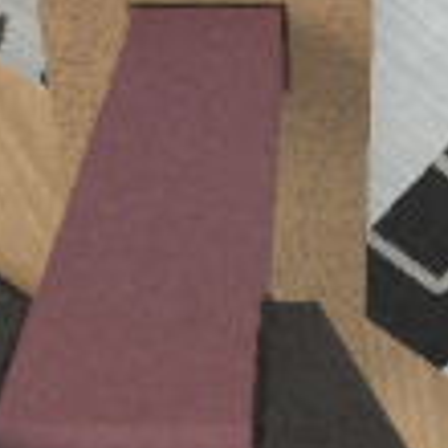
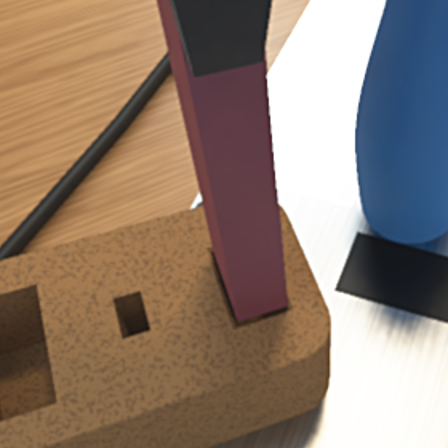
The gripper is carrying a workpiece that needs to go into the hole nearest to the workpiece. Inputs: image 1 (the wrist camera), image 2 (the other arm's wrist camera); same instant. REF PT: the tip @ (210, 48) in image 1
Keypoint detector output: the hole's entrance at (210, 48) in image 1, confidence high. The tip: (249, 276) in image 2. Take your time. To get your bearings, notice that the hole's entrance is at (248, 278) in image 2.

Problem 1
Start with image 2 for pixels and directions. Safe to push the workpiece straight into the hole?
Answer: Yes. It's lined up and straight, so slide it straight in.

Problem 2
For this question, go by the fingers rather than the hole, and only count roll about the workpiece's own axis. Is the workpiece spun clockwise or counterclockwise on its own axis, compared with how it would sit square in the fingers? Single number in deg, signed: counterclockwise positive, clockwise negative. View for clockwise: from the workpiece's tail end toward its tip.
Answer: 0
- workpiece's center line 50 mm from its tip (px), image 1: (186, 173)
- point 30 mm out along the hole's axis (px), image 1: (197, 116)
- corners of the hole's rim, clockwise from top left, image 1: (132, 5), (283, 5), (285, 89), (140, 89)
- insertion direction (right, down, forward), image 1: [0.00, -0.63, 0.77]
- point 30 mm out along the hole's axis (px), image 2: (238, 214)
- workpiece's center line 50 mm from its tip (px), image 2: (230, 158)
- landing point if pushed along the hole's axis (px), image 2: (249, 278)
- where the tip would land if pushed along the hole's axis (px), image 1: (210, 46)

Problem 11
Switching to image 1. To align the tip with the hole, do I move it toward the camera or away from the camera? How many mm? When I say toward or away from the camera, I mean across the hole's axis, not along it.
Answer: away, 0.3 mm
